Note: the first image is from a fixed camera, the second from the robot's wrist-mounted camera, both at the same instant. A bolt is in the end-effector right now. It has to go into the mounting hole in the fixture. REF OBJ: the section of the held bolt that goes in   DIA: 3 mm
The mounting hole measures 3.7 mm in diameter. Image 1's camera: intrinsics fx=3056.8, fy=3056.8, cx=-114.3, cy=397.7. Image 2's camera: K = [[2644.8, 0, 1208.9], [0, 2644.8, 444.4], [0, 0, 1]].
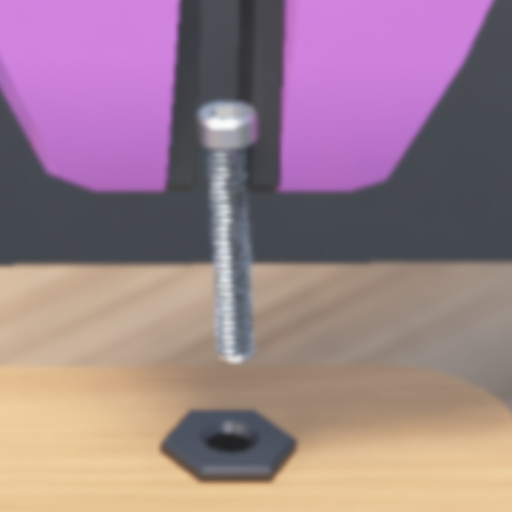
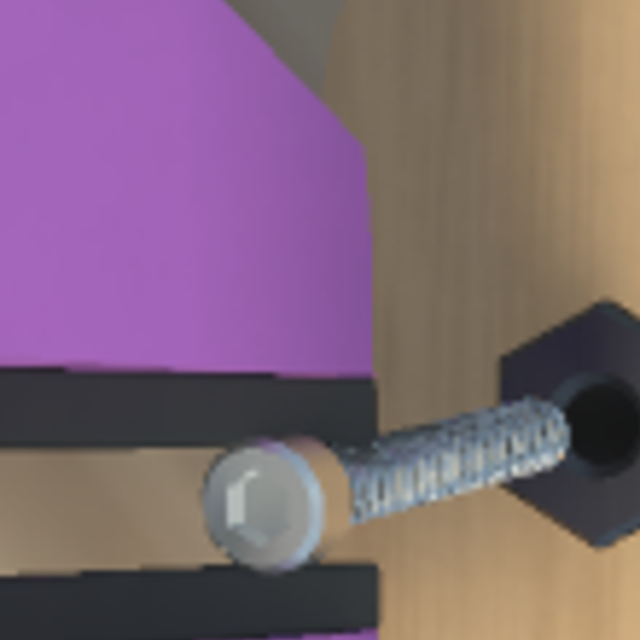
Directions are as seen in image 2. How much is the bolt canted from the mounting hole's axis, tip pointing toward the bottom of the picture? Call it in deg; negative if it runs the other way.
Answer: -5

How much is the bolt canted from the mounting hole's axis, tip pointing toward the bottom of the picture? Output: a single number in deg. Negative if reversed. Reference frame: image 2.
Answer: -5

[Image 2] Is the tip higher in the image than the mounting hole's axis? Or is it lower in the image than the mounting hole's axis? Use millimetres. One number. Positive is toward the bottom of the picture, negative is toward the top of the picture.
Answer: 0.2

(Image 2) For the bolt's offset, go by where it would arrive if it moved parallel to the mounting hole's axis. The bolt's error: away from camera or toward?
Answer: Toward the camera.

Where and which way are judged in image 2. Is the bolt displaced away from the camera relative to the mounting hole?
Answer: No
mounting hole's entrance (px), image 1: (229, 437)
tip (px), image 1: (236, 353)
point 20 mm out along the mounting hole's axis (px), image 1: (245, 218)
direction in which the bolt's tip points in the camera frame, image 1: [0.09, 0.89, 0.45]
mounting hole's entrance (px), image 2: (596, 425)
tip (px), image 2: (537, 433)
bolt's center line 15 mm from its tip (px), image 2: (346, 484)
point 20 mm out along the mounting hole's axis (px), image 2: (395, 440)
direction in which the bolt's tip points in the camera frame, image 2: [0.21, -0.13, 0.97]
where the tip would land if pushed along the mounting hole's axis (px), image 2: (610, 427)
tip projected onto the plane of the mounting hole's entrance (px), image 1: (229, 441)

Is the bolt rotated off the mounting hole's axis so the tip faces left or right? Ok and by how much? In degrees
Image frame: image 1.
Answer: right, 6 deg

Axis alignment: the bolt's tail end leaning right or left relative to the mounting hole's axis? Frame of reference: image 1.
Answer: left
